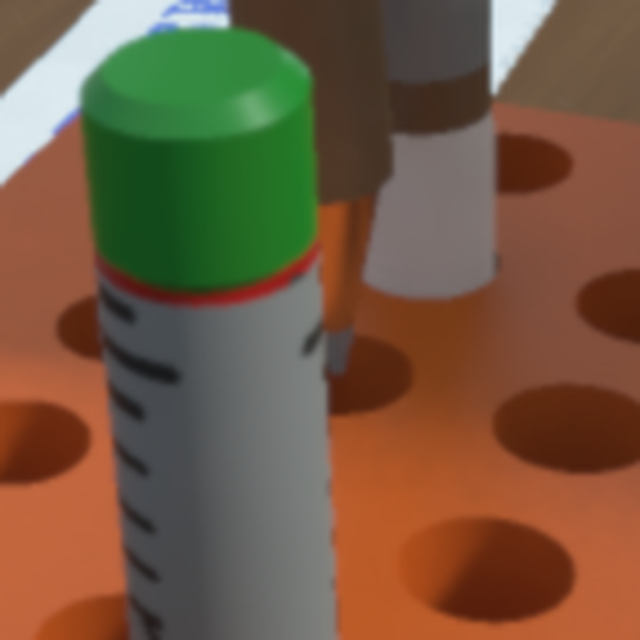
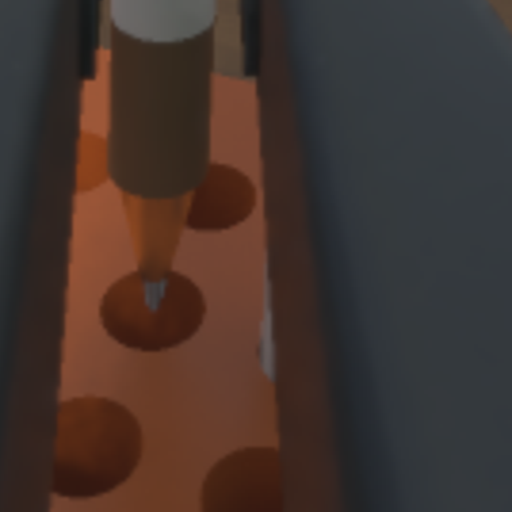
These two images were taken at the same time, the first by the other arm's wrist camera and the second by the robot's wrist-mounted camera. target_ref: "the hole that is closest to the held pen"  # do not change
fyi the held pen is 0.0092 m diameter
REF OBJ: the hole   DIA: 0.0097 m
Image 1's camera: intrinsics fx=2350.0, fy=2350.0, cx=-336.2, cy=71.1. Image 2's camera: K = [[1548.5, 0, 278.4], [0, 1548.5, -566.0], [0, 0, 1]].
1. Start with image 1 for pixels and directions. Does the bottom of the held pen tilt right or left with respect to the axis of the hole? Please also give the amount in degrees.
right, 2 deg

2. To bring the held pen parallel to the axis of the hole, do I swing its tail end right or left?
right

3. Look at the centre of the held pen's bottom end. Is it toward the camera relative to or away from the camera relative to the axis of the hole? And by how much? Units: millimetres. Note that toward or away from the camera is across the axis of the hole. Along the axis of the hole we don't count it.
0 mm
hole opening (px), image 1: (337, 373)
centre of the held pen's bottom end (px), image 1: (337, 370)
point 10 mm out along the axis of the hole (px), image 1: (330, 241)
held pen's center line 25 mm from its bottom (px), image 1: (305, 23)
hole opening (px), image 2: (152, 308)
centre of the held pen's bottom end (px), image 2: (153, 306)
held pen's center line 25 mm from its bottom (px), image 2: (161, 62)
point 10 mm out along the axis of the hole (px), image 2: (154, 215)
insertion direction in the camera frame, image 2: [-0.03, 0.97, 0.23]
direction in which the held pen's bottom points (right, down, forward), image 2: [-0.05, 0.98, 0.20]
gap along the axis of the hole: 0 mm
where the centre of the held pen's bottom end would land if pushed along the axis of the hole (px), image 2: (153, 308)
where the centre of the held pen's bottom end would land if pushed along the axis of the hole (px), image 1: (337, 372)
